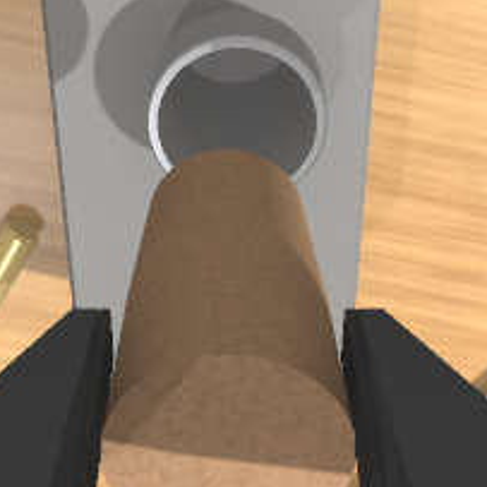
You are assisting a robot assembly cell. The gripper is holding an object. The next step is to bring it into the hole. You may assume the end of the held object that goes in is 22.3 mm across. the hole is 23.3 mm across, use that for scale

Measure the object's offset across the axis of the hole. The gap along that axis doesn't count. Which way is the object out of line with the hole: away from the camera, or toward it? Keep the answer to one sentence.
It is out of line away from the camera.
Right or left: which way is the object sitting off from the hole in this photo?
left
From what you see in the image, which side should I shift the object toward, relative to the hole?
The right
